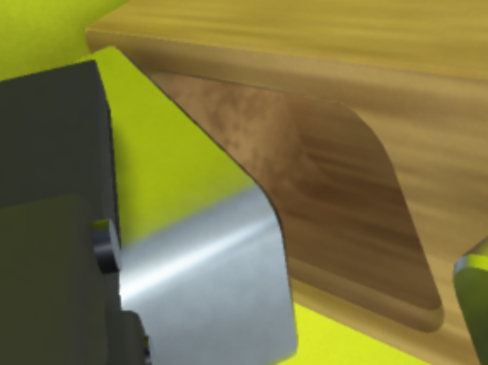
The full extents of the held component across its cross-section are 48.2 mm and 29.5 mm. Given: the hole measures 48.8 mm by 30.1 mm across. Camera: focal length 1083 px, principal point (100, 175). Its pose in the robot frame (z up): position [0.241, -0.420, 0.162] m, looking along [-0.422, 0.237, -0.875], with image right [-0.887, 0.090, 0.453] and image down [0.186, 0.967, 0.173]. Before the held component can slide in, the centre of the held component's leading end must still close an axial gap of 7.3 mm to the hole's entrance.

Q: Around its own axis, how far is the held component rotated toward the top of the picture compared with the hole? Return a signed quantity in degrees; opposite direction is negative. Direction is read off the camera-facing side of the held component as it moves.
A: -18.0
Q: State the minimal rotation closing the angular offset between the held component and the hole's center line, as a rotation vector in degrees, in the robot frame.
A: [3, -8, 6]
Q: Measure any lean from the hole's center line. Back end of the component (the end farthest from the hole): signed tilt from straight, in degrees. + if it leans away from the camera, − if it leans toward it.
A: 4.8°
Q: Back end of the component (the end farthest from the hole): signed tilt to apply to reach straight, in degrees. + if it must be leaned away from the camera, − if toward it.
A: -4.8°
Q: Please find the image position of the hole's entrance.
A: (279, 190)
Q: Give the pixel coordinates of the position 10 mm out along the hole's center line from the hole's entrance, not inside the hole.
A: (224, 230)
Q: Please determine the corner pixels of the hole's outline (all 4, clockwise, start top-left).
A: (149, 78), (364, 119), (442, 330), (221, 240)
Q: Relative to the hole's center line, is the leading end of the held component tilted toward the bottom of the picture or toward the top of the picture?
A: down
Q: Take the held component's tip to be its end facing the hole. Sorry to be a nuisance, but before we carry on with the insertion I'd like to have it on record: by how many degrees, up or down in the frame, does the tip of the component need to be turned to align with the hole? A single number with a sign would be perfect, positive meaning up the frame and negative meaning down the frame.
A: +8.8°
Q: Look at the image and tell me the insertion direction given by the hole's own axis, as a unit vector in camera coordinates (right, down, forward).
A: [0.79, -0.52, 0.31]
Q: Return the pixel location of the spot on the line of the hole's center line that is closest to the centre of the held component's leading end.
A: (239, 219)
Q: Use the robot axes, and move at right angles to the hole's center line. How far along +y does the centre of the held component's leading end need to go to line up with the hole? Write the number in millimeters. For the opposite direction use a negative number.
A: 2.7
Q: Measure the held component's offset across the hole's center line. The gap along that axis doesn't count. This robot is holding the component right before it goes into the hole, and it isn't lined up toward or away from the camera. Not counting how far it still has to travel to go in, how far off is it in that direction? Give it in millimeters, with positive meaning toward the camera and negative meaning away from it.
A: -5.7 mm
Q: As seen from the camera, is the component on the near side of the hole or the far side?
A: far
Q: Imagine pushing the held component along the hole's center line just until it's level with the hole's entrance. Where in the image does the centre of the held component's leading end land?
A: (239, 163)
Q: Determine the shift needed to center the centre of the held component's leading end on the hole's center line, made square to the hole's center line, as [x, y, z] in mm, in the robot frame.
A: [-1.0, 2.7, 8.0]
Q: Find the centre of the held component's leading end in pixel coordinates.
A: (200, 190)
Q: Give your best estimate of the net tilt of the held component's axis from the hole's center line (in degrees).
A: 10.0
